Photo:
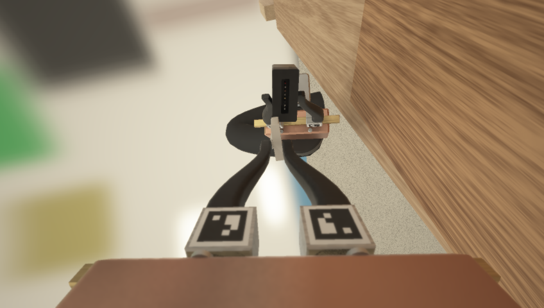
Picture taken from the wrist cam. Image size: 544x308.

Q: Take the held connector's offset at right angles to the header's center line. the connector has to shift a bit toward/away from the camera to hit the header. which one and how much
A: toward, 24 mm

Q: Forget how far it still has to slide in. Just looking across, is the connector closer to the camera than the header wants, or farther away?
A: farther away

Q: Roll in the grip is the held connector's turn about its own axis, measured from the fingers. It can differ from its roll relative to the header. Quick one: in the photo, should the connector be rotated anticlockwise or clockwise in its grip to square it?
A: It should be rotated clockwise in its grip.

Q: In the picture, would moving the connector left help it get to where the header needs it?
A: No

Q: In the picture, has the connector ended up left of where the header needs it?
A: Yes

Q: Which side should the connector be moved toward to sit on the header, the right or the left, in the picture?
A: right

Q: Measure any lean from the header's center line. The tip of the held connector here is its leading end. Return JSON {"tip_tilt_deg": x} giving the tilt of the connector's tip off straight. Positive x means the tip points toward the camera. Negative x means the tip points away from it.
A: {"tip_tilt_deg": -4}

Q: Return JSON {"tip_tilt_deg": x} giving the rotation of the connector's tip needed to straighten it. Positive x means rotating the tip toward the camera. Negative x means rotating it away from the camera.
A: {"tip_tilt_deg": 4}

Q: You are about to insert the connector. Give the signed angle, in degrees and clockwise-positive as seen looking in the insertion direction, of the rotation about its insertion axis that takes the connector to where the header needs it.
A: +8°
